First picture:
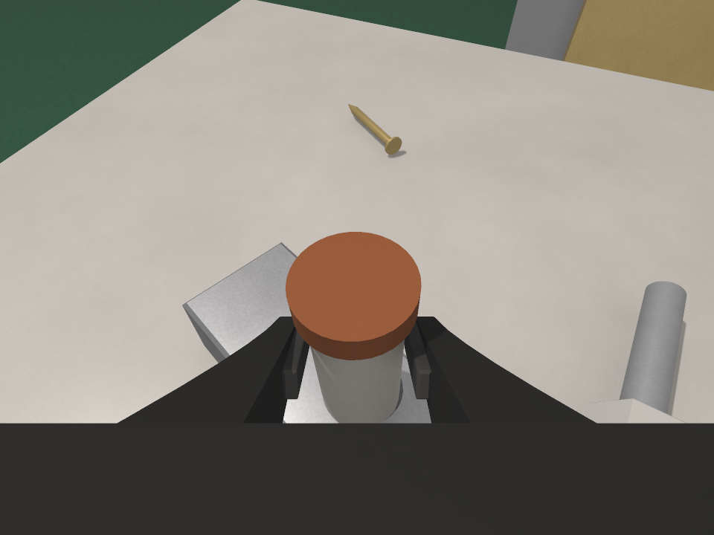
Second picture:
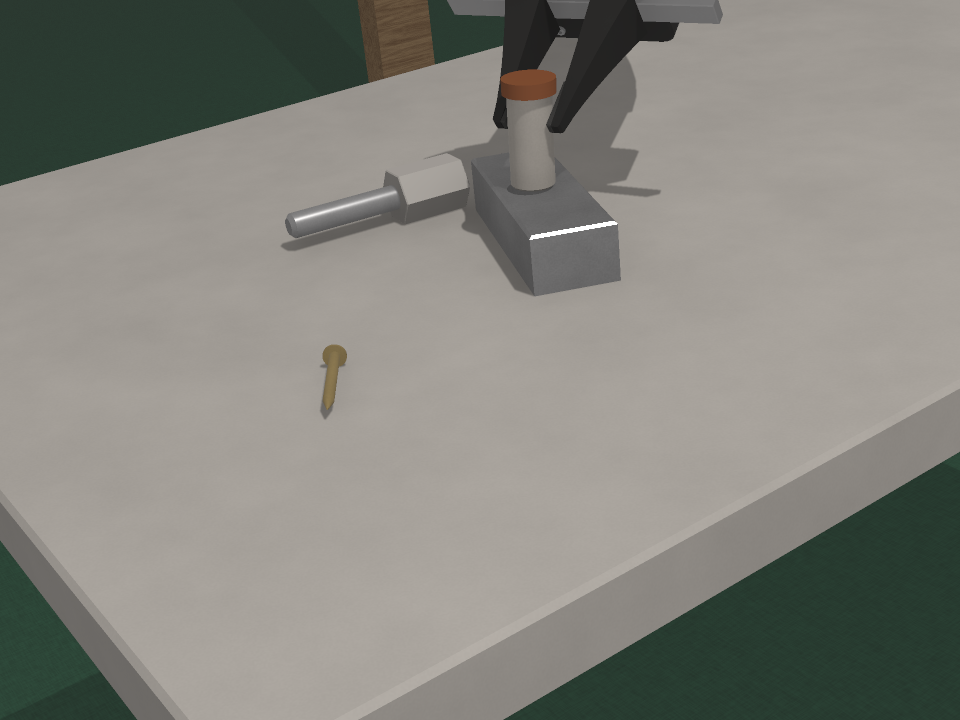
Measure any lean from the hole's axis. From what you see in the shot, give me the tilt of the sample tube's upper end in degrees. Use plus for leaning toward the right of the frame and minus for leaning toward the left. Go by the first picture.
-2°

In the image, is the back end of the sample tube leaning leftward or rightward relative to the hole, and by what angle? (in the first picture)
Leftward, 2°

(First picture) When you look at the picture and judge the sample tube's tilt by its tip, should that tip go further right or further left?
The tip should go further left.

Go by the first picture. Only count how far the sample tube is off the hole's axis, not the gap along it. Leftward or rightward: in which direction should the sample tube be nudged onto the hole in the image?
Rightward

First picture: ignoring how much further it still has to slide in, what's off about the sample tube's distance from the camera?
it's too close

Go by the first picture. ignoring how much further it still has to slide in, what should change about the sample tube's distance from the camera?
make it farther

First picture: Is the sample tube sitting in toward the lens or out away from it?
in
